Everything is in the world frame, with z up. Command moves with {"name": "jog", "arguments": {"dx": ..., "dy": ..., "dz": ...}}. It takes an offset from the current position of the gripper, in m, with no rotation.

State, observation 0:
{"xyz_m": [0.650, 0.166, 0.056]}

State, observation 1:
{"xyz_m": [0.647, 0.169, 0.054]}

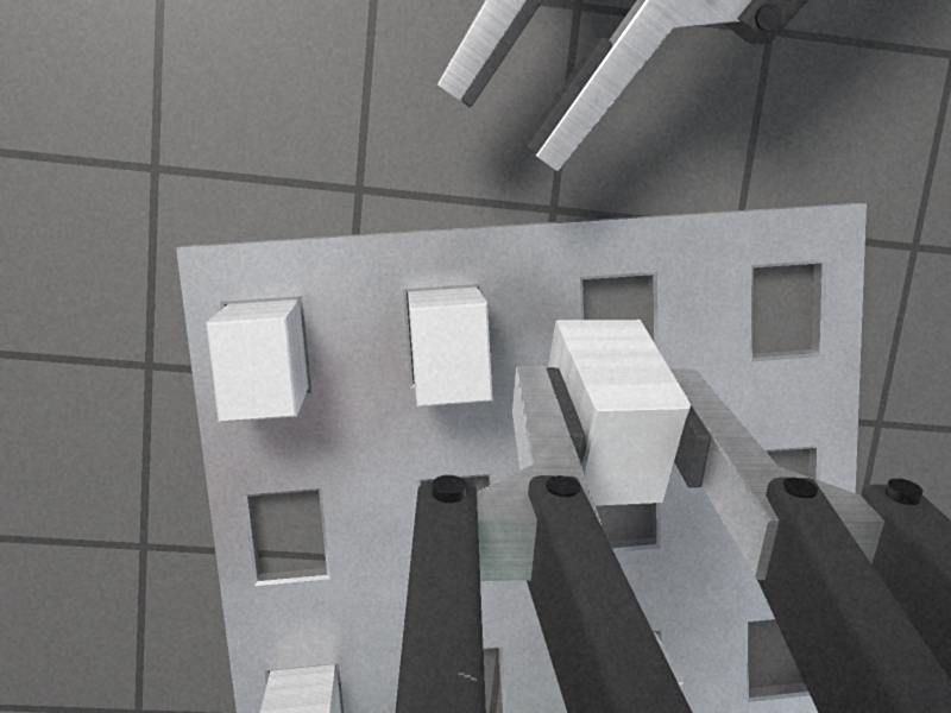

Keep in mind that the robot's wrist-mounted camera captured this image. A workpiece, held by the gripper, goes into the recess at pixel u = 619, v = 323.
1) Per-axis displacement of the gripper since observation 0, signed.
[-0.003, 0.003, -0.002]
